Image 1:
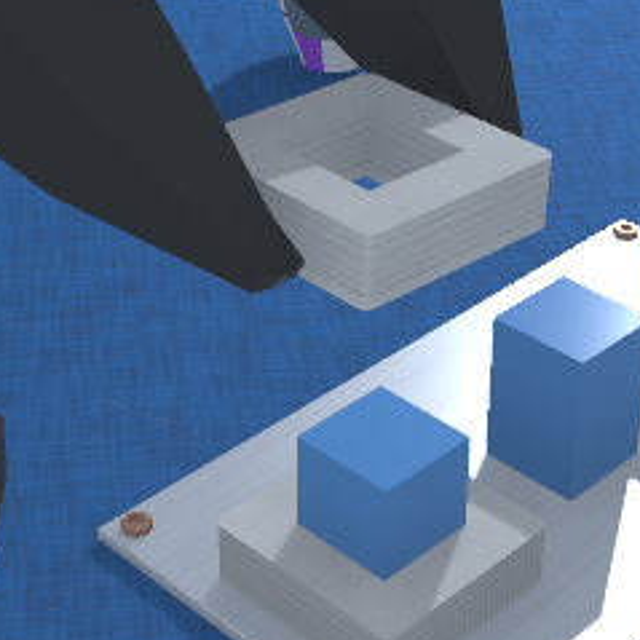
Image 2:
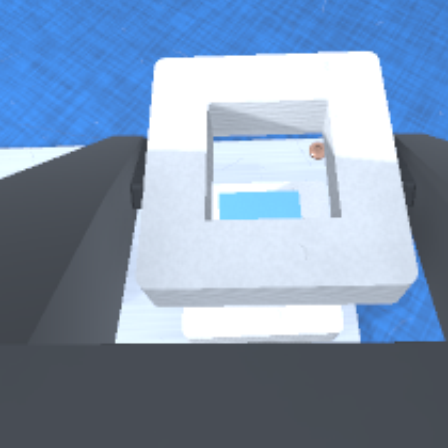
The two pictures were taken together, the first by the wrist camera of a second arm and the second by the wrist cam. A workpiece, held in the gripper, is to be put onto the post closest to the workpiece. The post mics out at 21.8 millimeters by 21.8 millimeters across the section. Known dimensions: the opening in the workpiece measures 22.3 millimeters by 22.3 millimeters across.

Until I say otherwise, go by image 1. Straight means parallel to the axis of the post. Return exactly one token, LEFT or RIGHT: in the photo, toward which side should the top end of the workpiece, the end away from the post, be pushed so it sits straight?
LEFT
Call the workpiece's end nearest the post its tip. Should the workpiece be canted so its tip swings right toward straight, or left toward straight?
Right
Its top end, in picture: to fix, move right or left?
left
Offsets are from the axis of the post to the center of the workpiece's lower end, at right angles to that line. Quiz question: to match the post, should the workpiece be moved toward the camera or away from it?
Toward it
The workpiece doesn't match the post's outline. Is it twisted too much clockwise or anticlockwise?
clockwise
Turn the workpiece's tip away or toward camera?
away
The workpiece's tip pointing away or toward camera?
toward
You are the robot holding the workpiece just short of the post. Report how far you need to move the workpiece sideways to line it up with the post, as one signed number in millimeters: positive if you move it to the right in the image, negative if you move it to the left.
+4 mm
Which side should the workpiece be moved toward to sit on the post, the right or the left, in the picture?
right
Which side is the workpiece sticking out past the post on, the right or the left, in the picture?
left
